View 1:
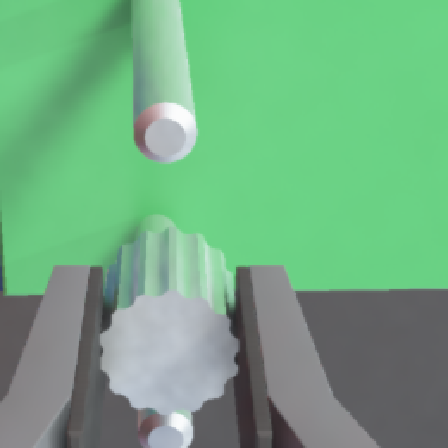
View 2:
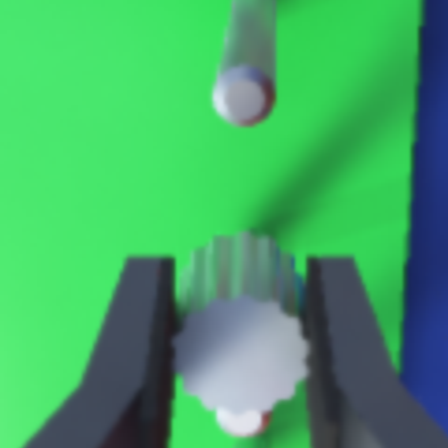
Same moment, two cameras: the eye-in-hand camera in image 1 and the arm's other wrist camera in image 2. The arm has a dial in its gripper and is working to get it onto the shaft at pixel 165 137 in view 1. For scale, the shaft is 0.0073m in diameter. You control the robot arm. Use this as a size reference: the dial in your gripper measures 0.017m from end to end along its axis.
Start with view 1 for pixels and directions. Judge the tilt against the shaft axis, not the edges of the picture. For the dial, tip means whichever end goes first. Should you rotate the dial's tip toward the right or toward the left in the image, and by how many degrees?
Toward the left, 2°
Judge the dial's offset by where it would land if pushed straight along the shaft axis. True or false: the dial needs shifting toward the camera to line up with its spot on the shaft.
True
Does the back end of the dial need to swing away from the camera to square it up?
Yes
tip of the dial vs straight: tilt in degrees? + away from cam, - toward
+3°
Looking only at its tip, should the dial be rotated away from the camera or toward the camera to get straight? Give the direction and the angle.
Toward the camera, 3°
